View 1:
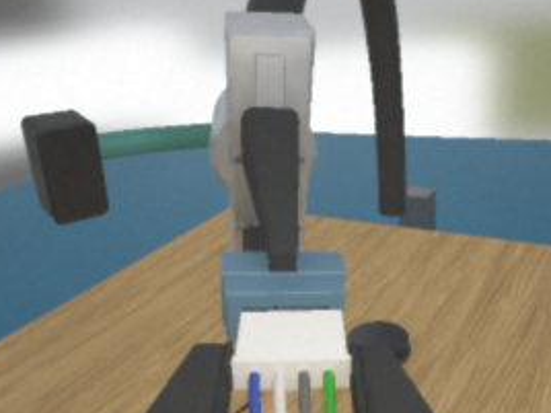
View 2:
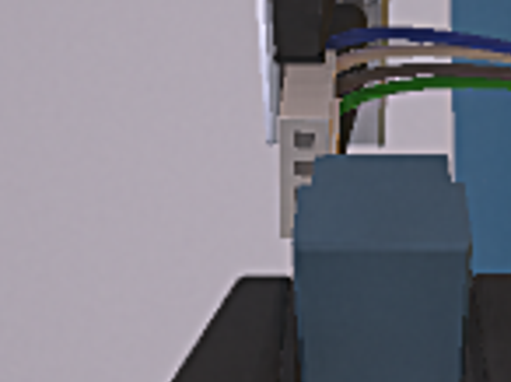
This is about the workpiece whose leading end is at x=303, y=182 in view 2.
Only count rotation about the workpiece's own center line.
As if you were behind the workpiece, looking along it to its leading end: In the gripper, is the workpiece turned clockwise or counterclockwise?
counterclockwise
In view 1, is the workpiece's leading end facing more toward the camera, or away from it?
away
